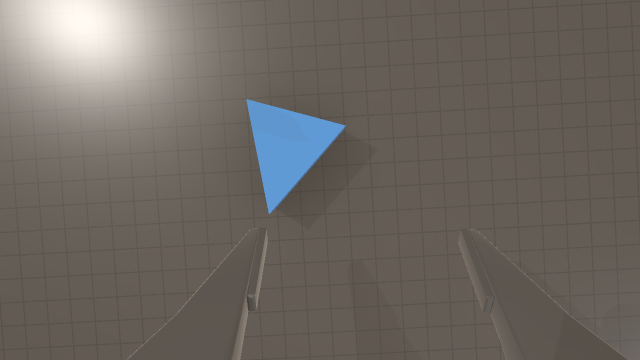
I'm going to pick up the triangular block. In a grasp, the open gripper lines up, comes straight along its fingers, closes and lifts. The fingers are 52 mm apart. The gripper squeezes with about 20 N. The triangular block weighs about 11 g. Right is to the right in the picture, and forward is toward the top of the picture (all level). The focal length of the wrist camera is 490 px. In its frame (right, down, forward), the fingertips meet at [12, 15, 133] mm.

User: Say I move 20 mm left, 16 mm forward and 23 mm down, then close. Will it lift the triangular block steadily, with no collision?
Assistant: No

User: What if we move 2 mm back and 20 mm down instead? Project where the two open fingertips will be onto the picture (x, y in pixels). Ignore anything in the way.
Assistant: [275, 232] and [441, 233]

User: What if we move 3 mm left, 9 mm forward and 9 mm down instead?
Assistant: [261, 200] and [441, 201]

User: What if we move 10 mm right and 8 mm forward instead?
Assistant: [305, 205] and [498, 206]

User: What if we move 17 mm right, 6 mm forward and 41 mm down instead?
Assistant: [327, 200] and [474, 201]

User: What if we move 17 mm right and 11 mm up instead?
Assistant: [329, 240] and [539, 241]

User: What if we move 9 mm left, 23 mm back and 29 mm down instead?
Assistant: [251, 291] and [407, 292]

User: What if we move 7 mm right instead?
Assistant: [294, 234] and [486, 235]
